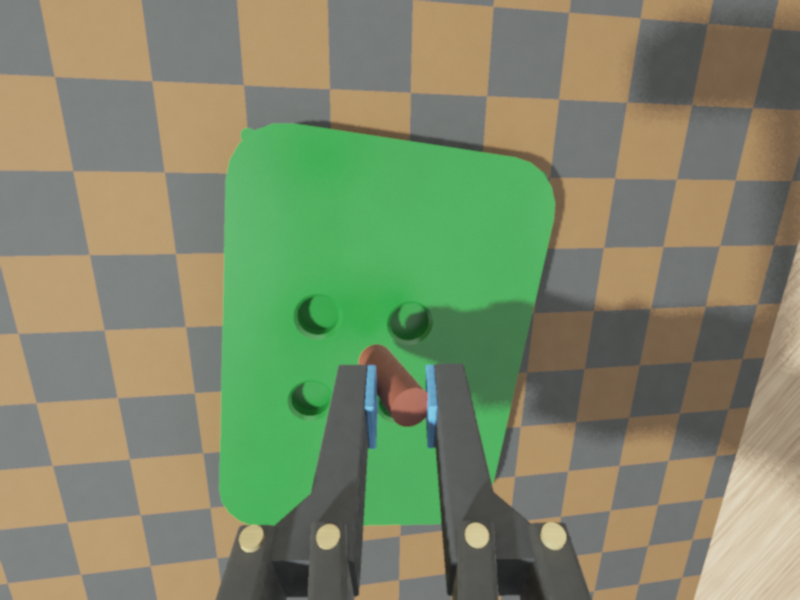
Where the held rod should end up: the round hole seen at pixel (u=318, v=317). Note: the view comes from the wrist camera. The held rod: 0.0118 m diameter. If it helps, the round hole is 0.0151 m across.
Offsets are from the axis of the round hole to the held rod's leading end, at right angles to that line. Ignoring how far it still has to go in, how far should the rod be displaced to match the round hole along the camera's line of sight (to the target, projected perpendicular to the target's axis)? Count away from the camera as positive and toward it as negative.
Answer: -12.4 mm
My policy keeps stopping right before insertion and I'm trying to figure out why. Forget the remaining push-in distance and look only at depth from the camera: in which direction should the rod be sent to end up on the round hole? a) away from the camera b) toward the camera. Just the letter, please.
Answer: b
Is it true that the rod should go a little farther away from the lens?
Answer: No
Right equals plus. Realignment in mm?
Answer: -17.8 mm
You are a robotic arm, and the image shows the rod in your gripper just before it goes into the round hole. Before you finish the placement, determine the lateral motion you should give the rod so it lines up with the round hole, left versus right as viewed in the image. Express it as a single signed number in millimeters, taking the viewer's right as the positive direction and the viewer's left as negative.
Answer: -17.8 mm
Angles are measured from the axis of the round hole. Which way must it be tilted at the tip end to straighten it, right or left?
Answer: right
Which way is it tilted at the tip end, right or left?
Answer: left
